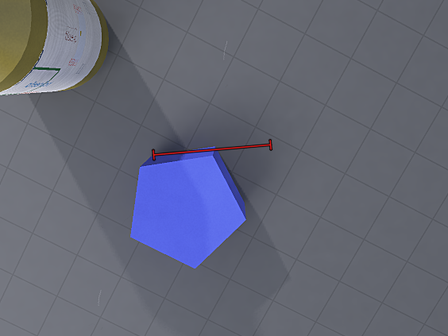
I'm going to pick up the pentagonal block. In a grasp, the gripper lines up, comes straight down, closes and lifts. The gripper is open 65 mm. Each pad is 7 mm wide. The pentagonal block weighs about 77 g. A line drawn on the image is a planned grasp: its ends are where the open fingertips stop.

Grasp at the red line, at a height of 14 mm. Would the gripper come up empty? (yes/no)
yes
